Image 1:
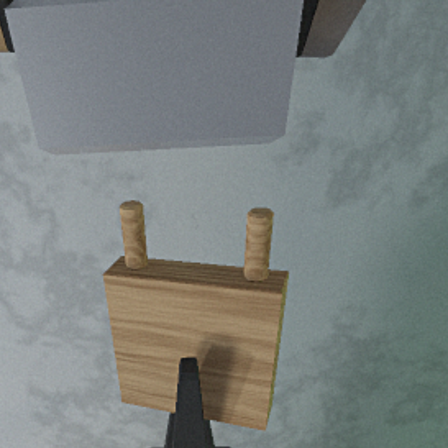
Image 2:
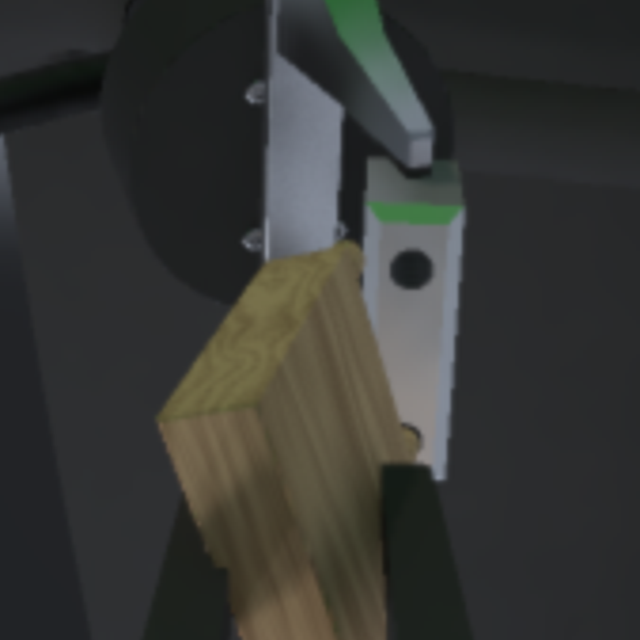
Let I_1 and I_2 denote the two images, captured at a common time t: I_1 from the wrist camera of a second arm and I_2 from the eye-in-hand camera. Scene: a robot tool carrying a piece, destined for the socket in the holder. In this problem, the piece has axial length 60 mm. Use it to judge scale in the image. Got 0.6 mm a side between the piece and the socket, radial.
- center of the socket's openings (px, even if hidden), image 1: (158, 139)
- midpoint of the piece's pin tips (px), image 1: (193, 206)
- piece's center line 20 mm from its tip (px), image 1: (194, 287)
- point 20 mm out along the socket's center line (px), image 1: (163, 225)
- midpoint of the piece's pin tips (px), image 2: (375, 352)
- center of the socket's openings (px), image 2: (407, 358)
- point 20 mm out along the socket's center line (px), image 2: (408, 421)
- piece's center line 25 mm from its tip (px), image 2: (340, 435)
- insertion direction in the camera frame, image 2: [0.05, -0.44, 0.90]
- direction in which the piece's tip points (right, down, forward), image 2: [0.22, -0.43, 0.88]
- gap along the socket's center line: 13 mm
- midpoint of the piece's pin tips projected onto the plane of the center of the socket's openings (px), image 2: (376, 316)
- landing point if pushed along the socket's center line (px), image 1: (192, 147)

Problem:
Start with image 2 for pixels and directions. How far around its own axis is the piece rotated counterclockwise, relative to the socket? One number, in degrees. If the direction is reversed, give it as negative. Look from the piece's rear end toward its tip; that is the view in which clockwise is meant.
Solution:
+18.0

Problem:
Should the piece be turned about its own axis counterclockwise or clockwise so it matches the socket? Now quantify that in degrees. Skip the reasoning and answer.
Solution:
18.0° clockwise

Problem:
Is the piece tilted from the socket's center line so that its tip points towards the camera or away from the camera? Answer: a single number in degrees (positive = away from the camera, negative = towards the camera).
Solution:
+0.7

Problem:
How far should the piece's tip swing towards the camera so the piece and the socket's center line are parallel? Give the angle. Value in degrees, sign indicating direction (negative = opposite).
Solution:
+0.7

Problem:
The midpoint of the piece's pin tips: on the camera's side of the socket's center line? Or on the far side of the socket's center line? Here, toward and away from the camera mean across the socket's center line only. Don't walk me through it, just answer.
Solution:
camera's side

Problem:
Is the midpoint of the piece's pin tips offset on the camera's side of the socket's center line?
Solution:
yes

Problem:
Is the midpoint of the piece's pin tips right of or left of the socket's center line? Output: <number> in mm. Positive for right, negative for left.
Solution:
-5

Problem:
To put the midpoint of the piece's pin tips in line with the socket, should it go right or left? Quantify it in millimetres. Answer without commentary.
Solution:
5 mm right

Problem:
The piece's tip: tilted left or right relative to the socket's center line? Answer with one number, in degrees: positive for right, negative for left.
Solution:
+9.8

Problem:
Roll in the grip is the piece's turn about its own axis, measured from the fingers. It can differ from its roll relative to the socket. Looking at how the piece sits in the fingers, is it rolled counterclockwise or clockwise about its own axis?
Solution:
counterclockwise
